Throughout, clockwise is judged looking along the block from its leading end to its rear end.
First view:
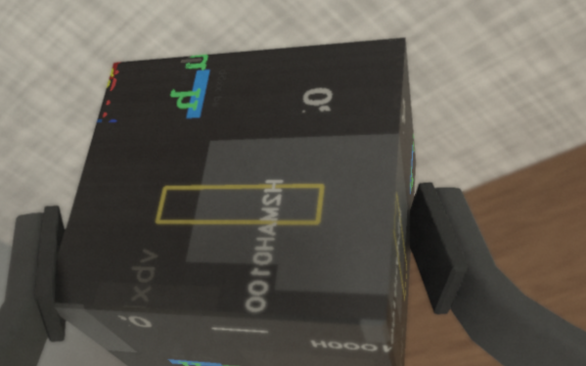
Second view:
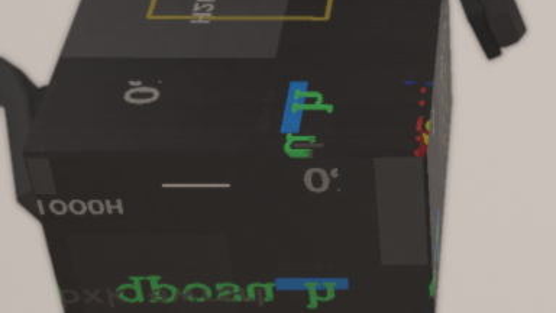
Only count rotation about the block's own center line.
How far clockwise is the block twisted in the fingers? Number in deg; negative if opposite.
19
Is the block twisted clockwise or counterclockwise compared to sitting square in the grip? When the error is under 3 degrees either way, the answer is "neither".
Clockwise
